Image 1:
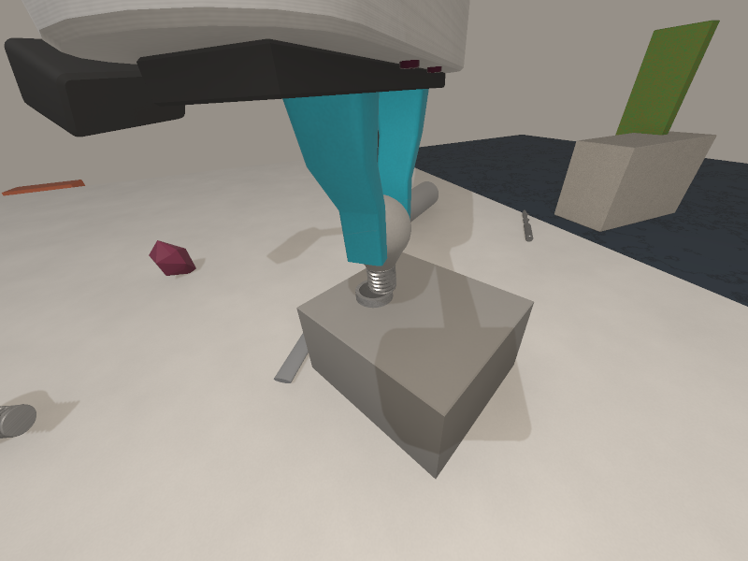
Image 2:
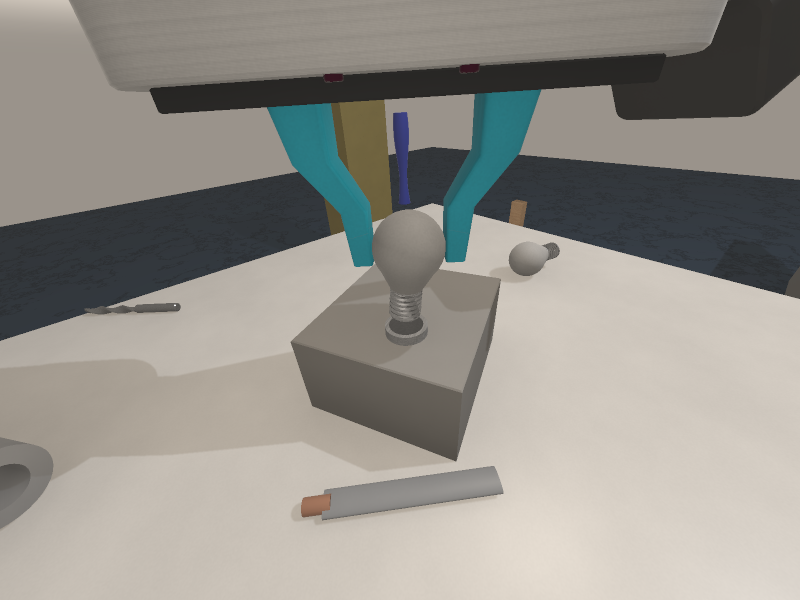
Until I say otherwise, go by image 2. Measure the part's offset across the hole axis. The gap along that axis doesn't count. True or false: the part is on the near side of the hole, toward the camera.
False
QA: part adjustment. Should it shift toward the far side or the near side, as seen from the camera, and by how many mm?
Near side, 4.4 mm
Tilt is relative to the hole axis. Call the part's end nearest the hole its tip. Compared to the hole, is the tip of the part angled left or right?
Left.
